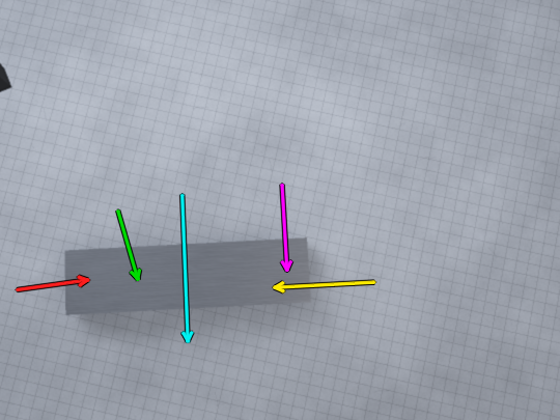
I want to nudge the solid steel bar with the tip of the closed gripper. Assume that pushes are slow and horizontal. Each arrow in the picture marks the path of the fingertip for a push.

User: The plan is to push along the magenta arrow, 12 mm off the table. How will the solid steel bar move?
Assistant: It slides, and turns clockwise by about 15° (seen from above).
